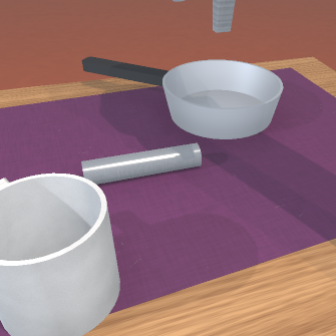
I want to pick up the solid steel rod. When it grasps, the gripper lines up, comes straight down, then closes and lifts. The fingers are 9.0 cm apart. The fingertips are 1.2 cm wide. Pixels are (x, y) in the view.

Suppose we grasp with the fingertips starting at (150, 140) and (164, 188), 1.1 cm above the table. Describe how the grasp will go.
It's held firmly, and lifts cleanly.
